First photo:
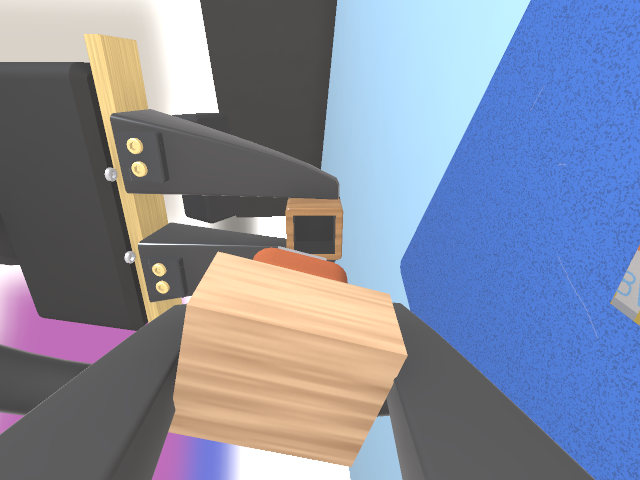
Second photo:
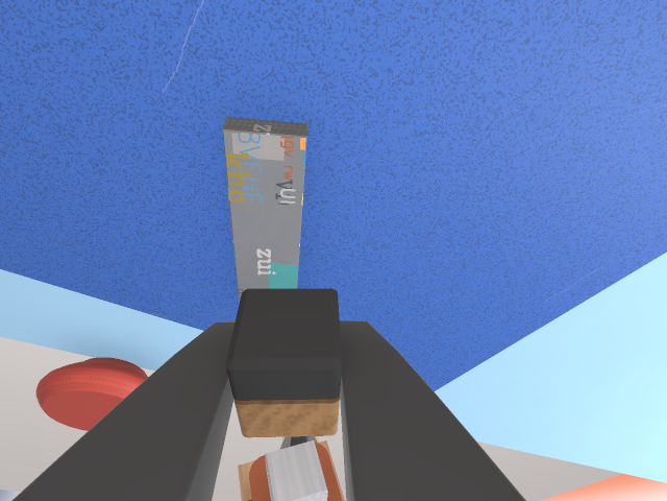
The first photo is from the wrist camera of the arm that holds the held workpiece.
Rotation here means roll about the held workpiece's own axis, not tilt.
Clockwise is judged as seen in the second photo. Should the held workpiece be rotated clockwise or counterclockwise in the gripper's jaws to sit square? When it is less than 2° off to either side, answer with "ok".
Clockwise

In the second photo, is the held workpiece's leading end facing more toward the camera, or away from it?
Toward
